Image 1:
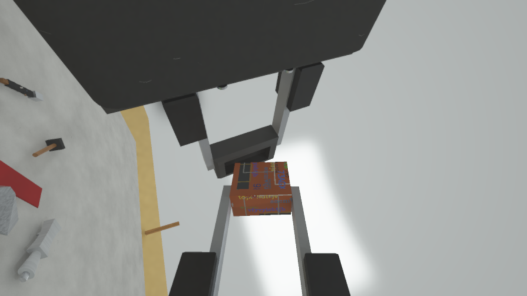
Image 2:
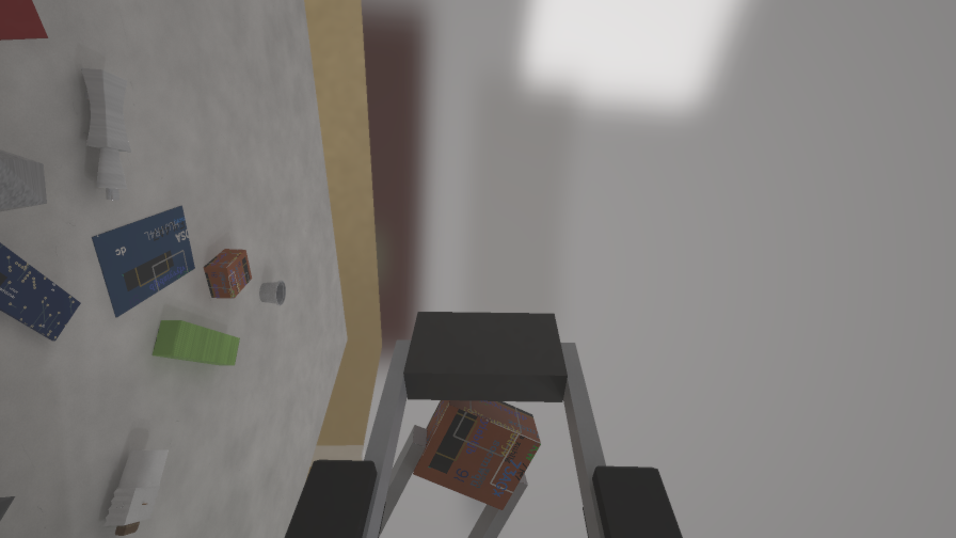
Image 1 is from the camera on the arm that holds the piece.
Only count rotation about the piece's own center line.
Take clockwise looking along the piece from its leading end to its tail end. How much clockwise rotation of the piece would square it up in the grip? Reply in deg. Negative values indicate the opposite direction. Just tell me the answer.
-3
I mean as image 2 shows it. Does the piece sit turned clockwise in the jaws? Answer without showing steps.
Yes
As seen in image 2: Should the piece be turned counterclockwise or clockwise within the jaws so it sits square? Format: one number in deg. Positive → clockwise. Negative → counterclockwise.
-3
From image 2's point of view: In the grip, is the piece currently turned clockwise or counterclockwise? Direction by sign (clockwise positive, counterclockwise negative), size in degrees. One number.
3
